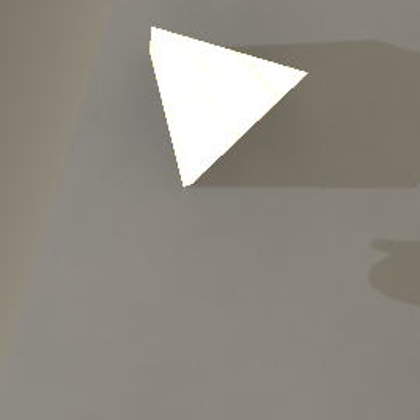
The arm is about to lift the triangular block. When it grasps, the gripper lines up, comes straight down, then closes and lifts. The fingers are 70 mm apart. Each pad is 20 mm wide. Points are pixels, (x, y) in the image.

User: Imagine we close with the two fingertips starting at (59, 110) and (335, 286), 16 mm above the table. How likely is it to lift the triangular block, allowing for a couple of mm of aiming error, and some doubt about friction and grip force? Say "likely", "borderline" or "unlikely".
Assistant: borderline
